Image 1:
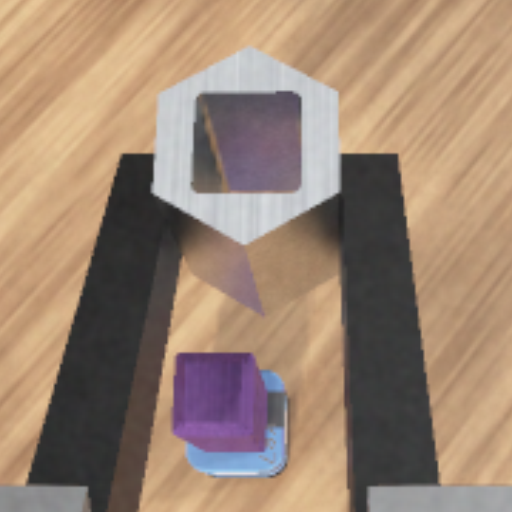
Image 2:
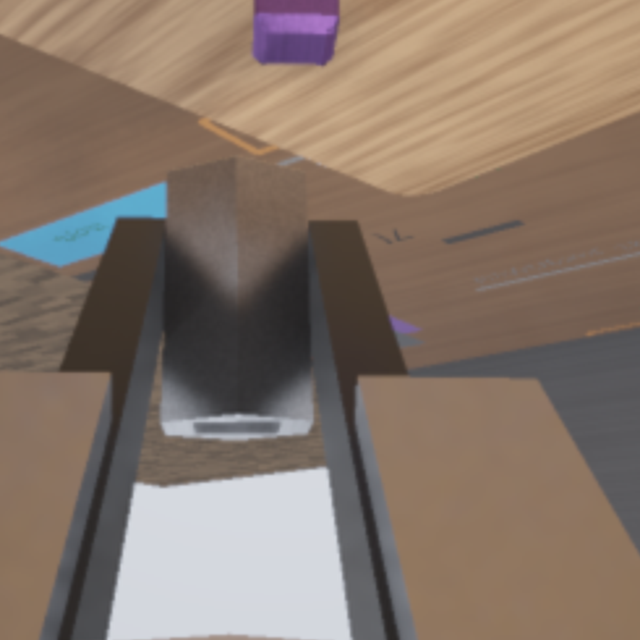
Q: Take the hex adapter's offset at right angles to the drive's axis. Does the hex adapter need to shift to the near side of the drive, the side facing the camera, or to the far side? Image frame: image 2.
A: near
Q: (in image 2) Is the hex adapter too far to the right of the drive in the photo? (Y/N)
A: N
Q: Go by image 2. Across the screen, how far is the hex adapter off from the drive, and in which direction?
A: 9.1 mm to the left
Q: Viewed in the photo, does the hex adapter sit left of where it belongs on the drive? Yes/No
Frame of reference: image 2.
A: Yes
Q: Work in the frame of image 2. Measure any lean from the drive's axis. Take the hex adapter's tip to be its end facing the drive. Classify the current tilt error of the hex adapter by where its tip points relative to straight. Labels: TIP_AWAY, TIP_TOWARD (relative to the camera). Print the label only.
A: TIP_TOWARD
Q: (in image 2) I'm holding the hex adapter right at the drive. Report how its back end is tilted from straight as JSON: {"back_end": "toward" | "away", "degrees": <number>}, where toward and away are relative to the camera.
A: {"back_end": "away", "degrees": 3}
